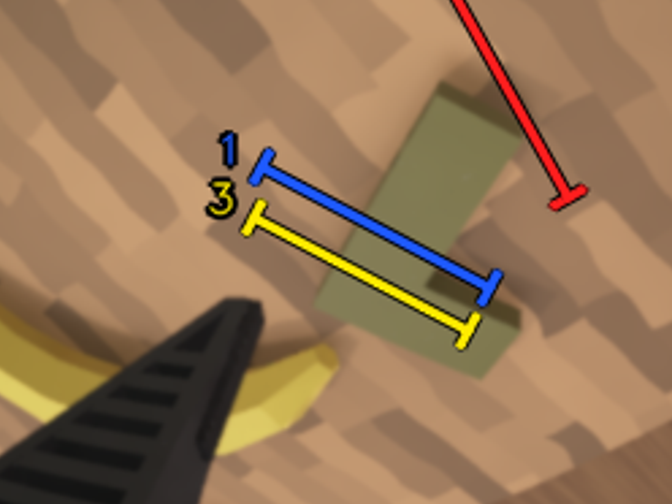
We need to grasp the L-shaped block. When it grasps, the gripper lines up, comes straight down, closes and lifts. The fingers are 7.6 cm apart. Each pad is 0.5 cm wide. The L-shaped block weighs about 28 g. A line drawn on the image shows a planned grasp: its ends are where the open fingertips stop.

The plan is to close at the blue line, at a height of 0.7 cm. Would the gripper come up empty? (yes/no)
no
